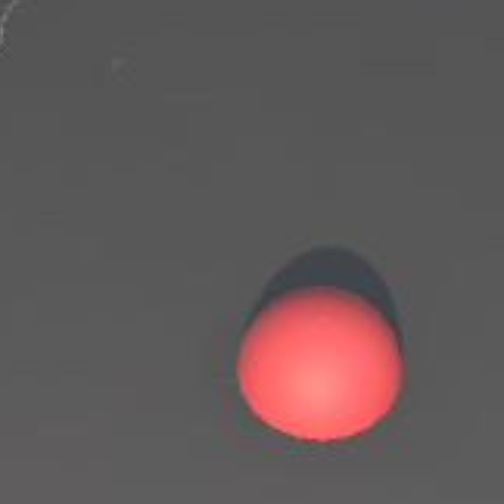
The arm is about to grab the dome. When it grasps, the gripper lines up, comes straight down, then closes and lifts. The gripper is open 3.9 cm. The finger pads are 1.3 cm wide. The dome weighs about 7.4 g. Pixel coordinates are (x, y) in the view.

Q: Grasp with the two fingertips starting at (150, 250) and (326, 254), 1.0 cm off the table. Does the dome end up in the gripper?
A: No.
